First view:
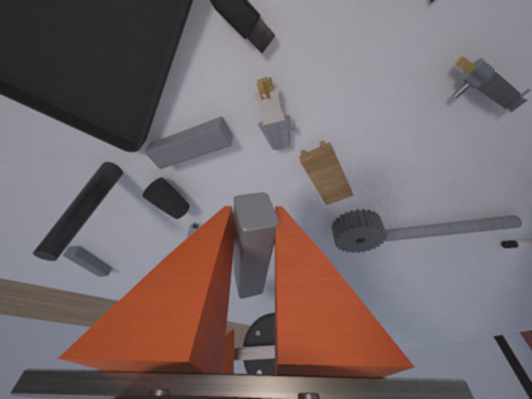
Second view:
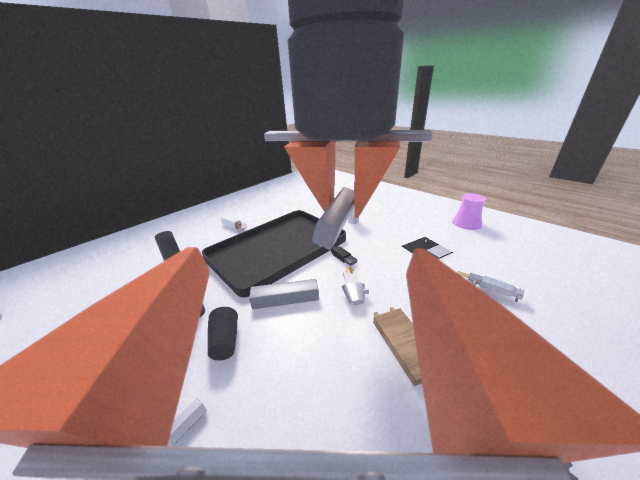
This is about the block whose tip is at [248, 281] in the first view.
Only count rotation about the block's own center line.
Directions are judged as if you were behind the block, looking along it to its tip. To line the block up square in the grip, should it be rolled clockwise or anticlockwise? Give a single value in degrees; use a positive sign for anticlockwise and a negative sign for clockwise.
-17.6

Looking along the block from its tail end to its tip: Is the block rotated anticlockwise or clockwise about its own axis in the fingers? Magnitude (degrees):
17.6° anticlockwise

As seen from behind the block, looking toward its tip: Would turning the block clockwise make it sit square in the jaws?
yes
